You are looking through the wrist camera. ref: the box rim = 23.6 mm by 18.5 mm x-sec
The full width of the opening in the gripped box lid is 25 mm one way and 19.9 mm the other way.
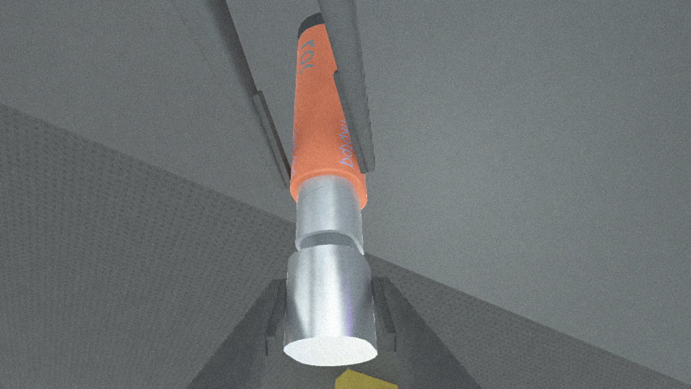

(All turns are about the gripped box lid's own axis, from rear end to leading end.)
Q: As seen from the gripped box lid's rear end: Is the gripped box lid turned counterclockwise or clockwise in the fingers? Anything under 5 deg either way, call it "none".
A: Counterclockwise
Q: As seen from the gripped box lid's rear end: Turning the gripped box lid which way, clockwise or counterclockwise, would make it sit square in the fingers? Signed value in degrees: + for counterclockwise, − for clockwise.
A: -17.7
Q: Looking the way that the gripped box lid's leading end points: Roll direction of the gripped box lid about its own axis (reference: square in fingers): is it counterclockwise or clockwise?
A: Counterclockwise
